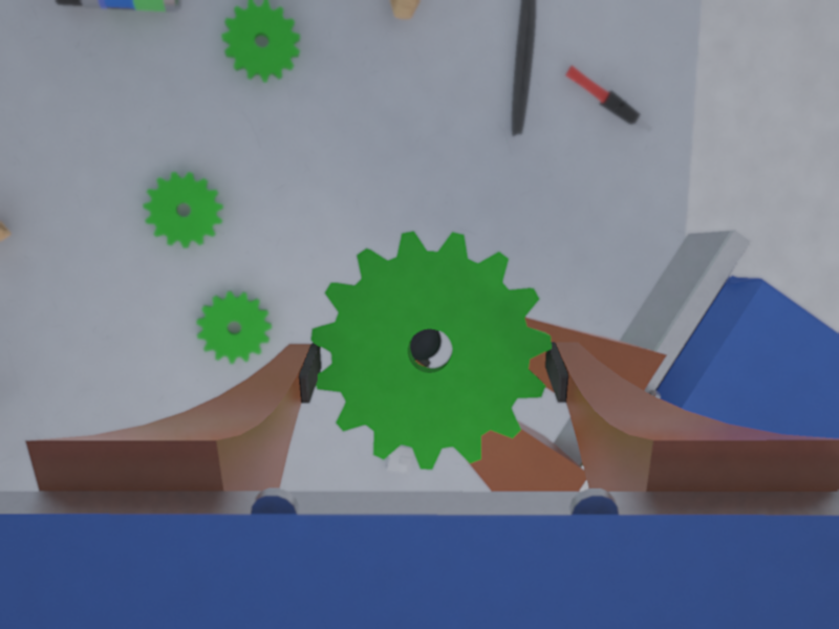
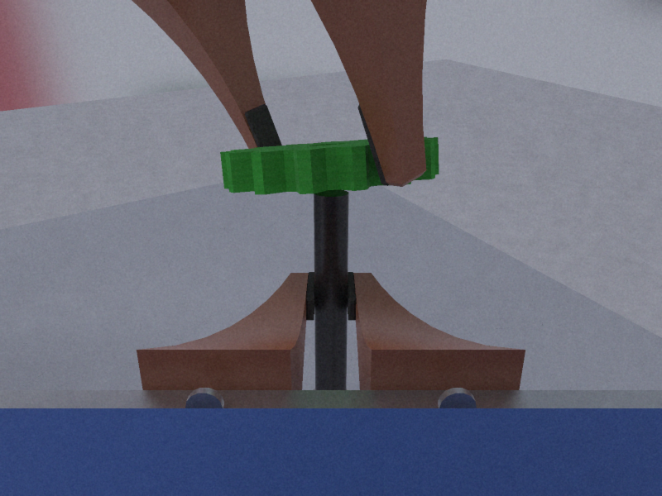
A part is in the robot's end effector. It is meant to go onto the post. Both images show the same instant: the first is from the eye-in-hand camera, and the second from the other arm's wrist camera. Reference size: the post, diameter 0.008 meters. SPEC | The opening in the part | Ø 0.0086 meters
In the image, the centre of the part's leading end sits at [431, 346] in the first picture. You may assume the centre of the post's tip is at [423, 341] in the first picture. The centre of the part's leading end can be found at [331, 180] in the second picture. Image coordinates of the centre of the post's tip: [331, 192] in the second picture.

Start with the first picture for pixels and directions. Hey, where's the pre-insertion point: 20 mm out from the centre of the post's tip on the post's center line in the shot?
[431, 351]

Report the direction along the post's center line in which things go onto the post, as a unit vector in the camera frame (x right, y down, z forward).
[-0.07, -0.05, 1.00]

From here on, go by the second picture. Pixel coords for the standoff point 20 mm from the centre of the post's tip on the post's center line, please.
[331, 101]

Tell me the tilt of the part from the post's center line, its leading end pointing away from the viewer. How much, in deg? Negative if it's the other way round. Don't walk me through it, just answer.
-6

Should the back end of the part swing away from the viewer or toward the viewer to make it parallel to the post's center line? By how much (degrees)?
6° toward

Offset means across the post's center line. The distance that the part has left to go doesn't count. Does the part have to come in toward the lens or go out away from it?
out

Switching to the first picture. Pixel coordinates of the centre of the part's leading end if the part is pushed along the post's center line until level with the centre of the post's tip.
[429, 345]

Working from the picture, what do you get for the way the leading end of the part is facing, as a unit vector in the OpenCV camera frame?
[0.05, -0.05, 1.00]

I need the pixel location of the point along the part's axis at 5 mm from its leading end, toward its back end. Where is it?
[430, 349]

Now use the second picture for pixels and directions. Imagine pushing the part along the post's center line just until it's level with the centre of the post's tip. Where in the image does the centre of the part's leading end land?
[331, 194]

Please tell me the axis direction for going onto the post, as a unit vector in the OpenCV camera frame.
[0.00, 0.95, 0.32]

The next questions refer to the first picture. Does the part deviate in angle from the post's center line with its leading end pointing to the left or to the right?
right
